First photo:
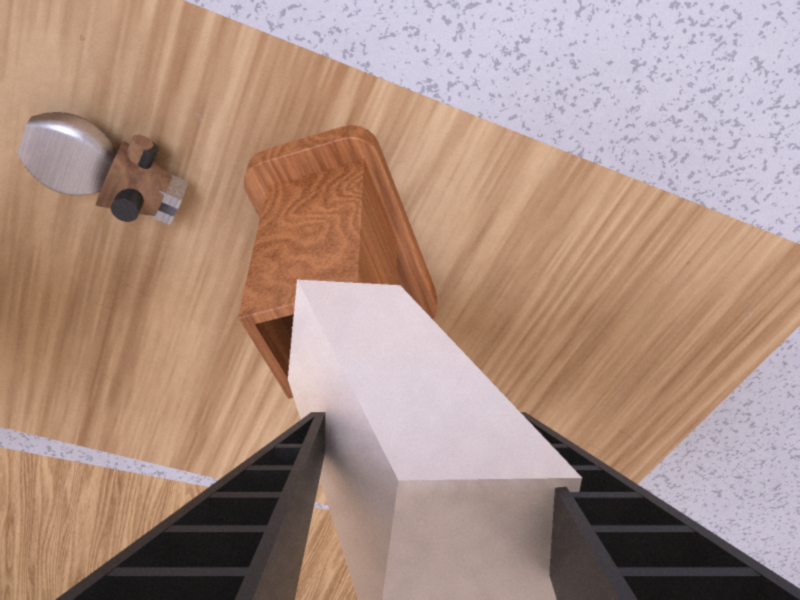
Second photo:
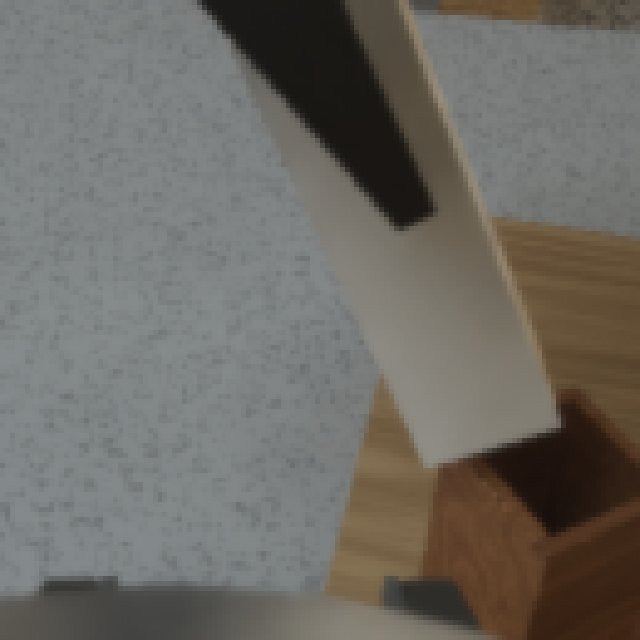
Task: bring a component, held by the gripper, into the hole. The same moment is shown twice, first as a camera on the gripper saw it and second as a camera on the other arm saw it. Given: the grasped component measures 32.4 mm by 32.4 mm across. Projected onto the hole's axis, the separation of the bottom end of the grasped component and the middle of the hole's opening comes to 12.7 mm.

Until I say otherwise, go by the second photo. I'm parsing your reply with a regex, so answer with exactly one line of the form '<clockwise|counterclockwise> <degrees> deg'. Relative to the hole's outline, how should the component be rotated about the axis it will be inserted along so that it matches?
counterclockwise 28 deg

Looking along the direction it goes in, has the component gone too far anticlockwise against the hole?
No

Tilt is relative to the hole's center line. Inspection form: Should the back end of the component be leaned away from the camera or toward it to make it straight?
The back end should be leaned 2° toward the camera.

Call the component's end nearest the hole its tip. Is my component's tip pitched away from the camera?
No.

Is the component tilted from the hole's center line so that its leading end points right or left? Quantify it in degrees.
Right, 27°

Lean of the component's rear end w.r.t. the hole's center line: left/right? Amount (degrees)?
Left, 27°

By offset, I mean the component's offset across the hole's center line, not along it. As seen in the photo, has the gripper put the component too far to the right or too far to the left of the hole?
It has put it too far to the left.

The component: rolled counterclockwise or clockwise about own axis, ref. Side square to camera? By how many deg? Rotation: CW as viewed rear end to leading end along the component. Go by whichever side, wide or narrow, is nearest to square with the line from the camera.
Clockwise, 7°

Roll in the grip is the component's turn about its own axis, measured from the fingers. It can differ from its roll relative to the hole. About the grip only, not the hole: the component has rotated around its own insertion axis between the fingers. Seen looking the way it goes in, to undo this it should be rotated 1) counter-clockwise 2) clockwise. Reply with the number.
1

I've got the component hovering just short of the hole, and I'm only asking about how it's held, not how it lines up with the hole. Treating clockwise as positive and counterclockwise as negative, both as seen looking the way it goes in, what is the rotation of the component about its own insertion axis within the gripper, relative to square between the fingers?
7°
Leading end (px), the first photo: x=344, y=332
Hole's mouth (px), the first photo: x=320, y=347
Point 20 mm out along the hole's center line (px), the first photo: x=316, y=390
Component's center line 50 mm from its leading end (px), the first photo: x=380, y=395
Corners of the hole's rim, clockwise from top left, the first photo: x=254, y=324, x=349, y=299, x=383, y=369, x=294, y=389
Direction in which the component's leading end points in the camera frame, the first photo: [-0.25, -0.28, 0.93]
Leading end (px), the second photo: x=485, y=407
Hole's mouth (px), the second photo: x=562, y=463
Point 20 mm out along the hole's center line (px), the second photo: x=578, y=405
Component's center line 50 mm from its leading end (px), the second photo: x=412, y=234
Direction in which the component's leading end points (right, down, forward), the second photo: [0.40, 0.81, 0.44]
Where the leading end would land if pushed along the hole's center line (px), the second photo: x=478, y=443
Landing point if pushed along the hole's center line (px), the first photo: x=345, y=305
